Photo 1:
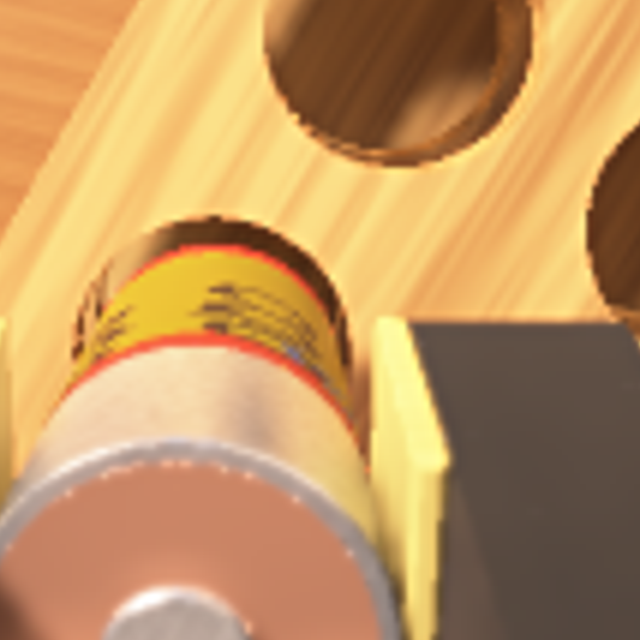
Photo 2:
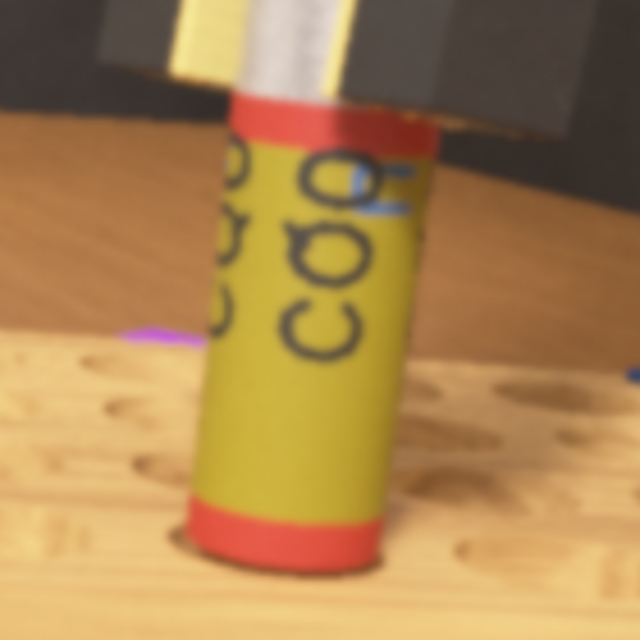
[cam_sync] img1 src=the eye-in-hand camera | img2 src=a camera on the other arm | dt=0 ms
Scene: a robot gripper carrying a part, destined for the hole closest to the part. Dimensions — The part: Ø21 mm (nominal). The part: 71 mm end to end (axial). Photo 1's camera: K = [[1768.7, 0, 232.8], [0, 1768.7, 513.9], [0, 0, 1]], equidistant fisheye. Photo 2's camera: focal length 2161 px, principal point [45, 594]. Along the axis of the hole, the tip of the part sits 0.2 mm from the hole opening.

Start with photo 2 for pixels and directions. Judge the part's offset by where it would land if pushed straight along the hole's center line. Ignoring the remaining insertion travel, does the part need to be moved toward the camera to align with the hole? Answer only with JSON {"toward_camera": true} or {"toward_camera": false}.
{"toward_camera": true}
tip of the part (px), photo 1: [215, 366]
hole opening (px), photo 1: [212, 355]
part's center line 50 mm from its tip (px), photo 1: [193, 535]
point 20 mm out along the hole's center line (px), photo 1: [205, 405]
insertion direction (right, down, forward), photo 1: [0.02, -0.27, 0.96]
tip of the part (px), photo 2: [281, 544]
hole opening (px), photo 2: [276, 547]
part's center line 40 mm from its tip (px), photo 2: [329, 167]
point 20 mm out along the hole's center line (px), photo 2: [299, 363]
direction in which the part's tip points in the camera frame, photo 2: [-0.09, 0.95, 0.29]
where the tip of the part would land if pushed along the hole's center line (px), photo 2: [281, 545]
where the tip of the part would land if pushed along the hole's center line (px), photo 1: [215, 366]
